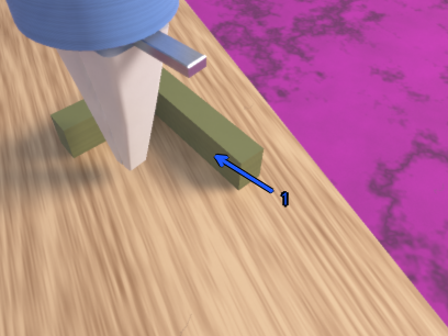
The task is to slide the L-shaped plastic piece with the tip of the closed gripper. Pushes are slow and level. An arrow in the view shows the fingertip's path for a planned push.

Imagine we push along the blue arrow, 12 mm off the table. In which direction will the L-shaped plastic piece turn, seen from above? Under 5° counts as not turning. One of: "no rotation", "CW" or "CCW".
no rotation
